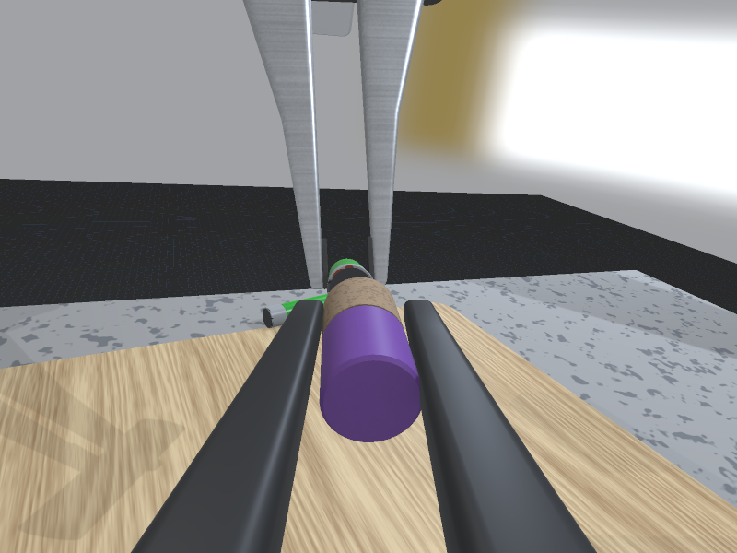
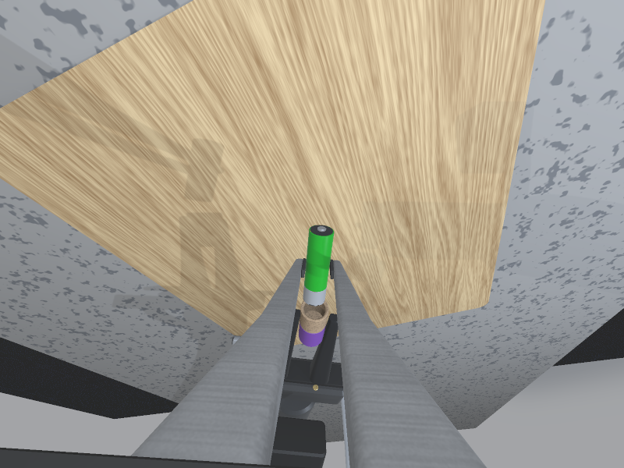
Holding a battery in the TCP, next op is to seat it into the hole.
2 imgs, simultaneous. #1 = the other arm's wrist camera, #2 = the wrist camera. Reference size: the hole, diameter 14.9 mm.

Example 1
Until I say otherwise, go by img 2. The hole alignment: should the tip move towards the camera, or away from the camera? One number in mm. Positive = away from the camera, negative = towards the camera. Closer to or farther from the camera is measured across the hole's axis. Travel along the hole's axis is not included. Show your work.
Img 2: tip at [313, 298], hole at [314, 308]
Img 1: tip at [351, 289], hole at [359, 310]
Let g be the gap along the axis, d the offset away from img 2's camera, and s the offset to the right in img 2
s ≈ -1.5 mm
In img 2 it looks 5.7 mm out along the axis: 0.51 g + 0.86 d + 0.01 s = 5.7
In img 1 it looks 6.3 mm out along the axis: 0.43 g - 0.9 d - 0.04 s = 6.3
Solving: g = 12.7 mm, d = -0.9 mm
Answer: 0.9
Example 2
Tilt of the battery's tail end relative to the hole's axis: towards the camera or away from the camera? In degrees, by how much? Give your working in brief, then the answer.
If it were straight, the battery would be seen about 33° from end-on
It's seen about 49° from end-on
Its tail end leans 49 - 33 = 16° away from the camera, so its tip points towards the camera
Answer: 16 deg away
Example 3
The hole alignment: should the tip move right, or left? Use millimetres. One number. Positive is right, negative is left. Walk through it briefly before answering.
Tip at [313, 298], hole at [314, 308]
Gap along the axis ≈ 12.6 mm
Pushed straight in, it lands at [312, 308]
Its miss has a component of 2.2 px left
Scale that way ≈ 1.48 px/mm
Offset = 2.2 / 1.48 = 1.5 mm
Answer: 1.5
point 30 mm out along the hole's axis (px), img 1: [354, 271]
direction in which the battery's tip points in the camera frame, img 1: [0.07, 0.08, -0.99]
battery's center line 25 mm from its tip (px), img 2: [317, 266]
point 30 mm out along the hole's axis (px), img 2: [318, 281]
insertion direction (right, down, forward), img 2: [-0.07, 0.73, 0.68]
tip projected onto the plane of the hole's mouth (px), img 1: [353, 308]
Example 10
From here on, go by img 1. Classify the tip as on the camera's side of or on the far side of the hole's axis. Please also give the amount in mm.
0.9 mm to the camera's side
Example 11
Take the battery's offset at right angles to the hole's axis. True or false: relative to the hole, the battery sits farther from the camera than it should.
False
